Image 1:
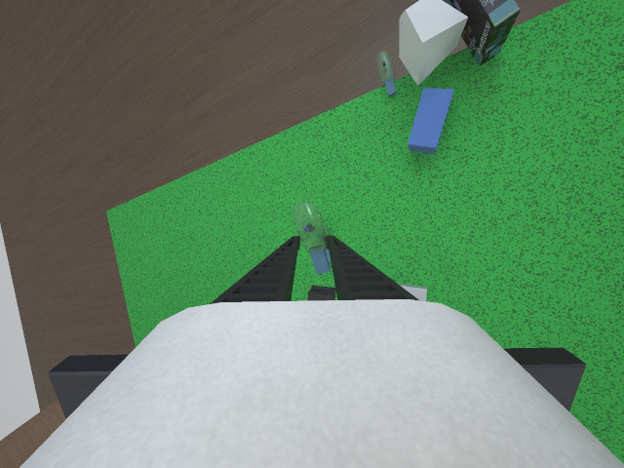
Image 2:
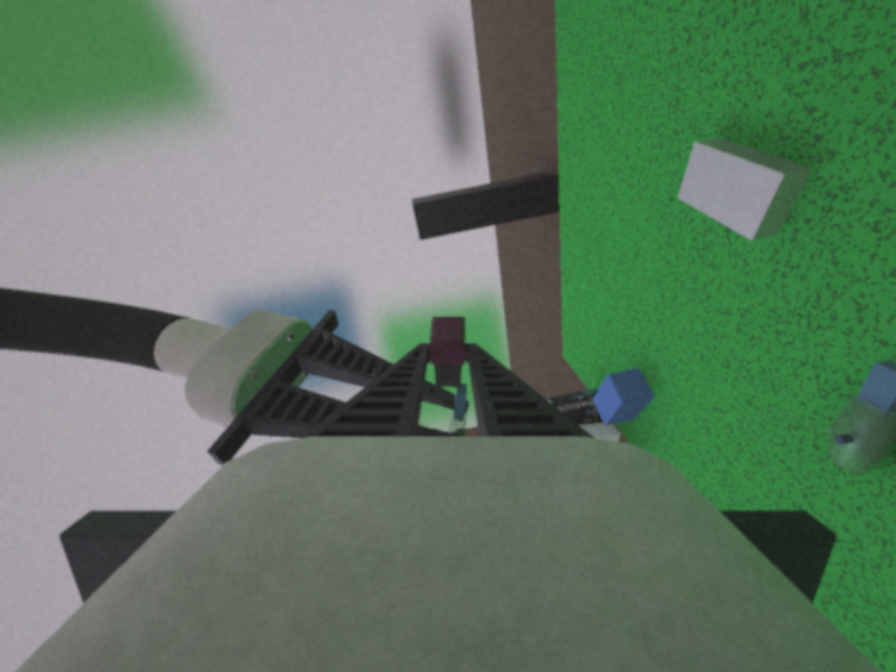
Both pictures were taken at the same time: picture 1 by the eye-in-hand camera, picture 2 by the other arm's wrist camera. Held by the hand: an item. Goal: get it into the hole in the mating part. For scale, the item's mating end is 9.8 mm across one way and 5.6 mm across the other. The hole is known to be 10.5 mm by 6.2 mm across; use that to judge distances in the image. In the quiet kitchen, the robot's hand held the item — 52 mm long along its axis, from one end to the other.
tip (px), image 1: (323, 271)
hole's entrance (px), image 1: (321, 290)
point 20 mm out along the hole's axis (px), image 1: (322, 263)
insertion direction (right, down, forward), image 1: [0.01, 0.97, 0.23]
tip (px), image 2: (462, 388)
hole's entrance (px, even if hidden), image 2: (448, 374)
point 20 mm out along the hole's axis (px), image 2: (449, 396)
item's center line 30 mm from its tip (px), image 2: (457, 428)
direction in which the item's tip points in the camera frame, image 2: [0.08, -0.88, -0.47]
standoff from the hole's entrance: 1.1 cm
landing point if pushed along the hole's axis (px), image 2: (462, 375)
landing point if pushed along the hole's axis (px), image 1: (323, 285)
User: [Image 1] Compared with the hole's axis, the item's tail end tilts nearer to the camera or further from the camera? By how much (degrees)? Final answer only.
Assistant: nearer, 1°
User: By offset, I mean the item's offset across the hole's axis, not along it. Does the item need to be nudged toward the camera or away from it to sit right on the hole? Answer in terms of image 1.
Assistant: Toward it
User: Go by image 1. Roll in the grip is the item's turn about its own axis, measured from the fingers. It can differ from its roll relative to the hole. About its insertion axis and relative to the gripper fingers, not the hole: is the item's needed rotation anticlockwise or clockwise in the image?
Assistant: anticlockwise
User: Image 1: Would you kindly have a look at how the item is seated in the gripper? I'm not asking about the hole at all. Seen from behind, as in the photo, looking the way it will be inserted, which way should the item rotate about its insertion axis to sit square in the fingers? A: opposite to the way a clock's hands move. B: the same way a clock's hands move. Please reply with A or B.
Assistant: A
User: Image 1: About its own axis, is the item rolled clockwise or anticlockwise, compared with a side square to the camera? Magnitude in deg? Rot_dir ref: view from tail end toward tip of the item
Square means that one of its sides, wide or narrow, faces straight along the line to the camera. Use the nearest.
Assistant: Hard to tell from this view: probably between 42° clockwise and 7° clockwise. I'd look again from closer, or from another side.
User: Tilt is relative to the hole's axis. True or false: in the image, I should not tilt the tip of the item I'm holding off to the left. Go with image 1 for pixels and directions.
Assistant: False
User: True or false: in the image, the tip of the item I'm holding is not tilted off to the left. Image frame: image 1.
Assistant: True
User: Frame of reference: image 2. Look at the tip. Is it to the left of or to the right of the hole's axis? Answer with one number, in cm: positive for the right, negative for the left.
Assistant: +0.7
